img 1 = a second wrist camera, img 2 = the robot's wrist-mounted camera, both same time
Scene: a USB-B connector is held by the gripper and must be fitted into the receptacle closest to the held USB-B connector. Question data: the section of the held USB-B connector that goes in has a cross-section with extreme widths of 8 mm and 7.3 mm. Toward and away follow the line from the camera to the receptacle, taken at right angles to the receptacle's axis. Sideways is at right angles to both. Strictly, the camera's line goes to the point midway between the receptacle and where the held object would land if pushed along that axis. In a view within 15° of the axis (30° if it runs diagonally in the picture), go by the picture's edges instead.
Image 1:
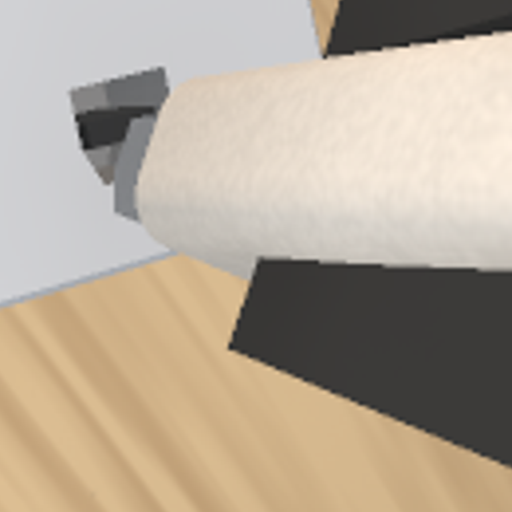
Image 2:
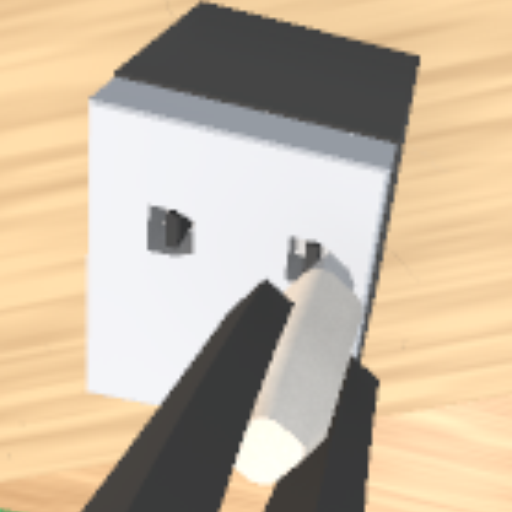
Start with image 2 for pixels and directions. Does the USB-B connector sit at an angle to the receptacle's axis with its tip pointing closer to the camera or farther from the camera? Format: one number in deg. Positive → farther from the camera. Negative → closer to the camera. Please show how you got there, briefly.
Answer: Tip at (329, 278)
50 mm back along its center line: (269, 435)
If it were straight, that would be at (282, 429)
The difference has a component of 10.5 px farther from the camera
At about 5.88 px/mm, that's 10.5 / 5.88 = 1.8 mm
Its back end leans asin(1.8 / 50) = 2° that way, so its tip points closer to the camera
Answer: -2

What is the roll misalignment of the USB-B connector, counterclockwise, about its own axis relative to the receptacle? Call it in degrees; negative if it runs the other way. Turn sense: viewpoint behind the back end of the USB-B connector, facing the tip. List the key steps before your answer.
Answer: Across its tip, its midline runs from (314, 264) to (344, 292)
Matched to the receptacle, that would run from (309, 273) to (349, 283)
So it's rolled about 35° clockwise
Answer: -35
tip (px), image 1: (159, 181)
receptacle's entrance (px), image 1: (127, 127)
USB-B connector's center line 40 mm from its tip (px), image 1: (481, 182)
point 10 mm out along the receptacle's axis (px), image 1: (187, 125)
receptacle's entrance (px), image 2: (309, 263)
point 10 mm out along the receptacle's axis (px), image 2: (300, 286)
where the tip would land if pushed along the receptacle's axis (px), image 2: (332, 269)
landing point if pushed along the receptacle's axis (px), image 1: (137, 179)

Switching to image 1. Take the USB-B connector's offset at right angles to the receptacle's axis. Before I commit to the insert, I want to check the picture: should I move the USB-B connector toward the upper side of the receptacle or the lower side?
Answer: Move it toward the upper side in the picture.

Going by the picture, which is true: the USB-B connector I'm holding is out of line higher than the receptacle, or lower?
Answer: lower
